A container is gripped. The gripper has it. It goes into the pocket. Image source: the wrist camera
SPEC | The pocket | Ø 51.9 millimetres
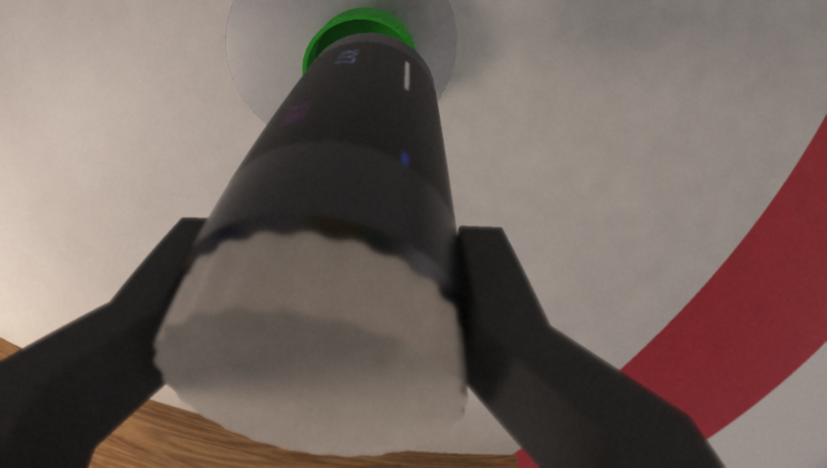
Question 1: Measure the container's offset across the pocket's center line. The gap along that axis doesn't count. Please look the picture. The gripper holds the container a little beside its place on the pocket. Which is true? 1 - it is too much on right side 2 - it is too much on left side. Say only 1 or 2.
1

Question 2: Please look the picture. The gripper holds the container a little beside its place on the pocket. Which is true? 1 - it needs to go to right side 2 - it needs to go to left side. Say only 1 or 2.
2

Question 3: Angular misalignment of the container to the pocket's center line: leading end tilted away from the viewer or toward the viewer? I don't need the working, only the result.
toward

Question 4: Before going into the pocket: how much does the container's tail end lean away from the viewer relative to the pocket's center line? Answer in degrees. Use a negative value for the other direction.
2.1

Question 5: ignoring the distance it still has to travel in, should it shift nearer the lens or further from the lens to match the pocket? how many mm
further from the lens, 4.8 mm

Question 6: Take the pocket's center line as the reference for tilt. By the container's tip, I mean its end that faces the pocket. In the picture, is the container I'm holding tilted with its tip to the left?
No

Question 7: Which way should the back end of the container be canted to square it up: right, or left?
It should be canted right.
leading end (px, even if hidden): [369, 94]
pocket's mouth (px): [359, 71]
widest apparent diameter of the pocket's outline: 108 px
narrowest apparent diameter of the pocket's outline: 101 px
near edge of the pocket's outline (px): [372, 20]
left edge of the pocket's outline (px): [307, 61]
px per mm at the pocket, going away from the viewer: 2.0
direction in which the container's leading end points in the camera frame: [-0.01, -0.65, 0.76]
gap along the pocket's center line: 43.7 mm
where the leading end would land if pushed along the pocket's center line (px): [374, 65]
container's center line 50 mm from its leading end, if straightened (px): [359, 155]
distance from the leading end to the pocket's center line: 7.9 mm
